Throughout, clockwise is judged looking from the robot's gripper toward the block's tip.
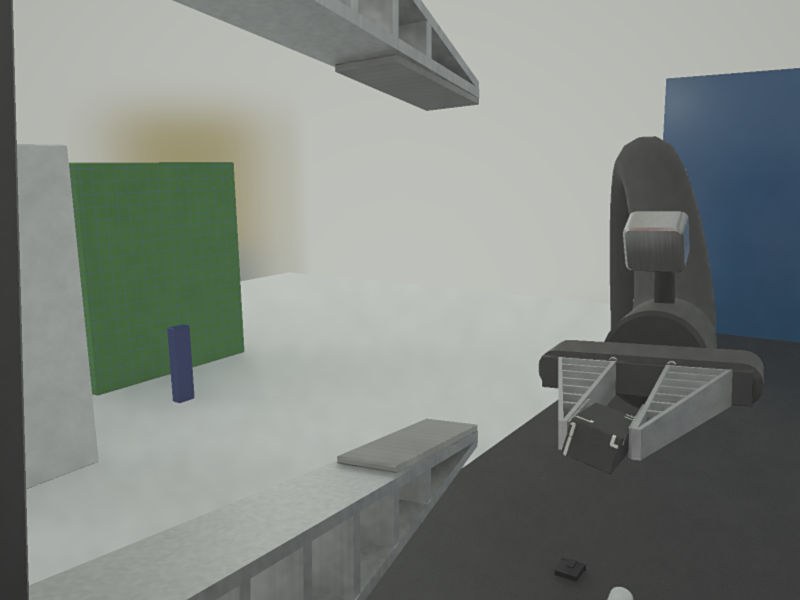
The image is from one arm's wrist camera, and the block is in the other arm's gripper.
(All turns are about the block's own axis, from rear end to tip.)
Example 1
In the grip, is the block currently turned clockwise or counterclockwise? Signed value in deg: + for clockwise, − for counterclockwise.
-16
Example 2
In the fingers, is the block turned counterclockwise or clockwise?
Counterclockwise
